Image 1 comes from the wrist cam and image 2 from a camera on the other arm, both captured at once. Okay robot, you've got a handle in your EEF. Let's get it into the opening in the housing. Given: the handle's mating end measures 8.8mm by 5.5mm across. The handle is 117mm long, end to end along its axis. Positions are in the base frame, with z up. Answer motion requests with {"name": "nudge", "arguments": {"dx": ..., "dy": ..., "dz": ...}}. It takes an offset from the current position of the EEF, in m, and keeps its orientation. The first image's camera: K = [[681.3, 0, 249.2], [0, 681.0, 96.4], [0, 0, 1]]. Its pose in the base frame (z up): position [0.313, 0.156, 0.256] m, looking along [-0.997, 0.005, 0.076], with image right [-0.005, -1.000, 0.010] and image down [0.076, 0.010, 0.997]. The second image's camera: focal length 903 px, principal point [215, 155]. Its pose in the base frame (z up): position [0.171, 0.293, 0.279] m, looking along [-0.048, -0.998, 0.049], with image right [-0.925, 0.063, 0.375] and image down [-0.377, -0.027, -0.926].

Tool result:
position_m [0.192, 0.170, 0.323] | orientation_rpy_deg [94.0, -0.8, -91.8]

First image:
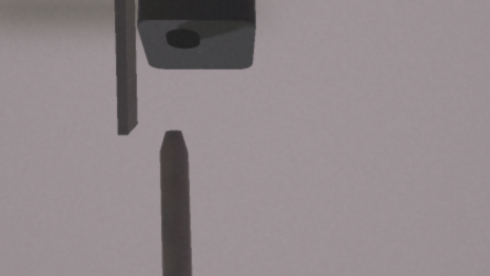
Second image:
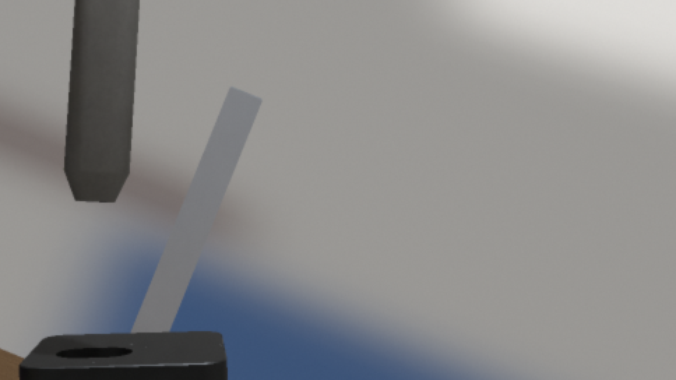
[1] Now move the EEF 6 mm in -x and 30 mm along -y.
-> {"name": "nudge", "arguments": {"dx": -0.006, "dy": -0.030, "dz": 0.000}}
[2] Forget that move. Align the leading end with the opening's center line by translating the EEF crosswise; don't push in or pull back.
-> {"name": "nudge", "arguments": {"dx": 0.000, "dy": -0.001, "dz": 0.000}}
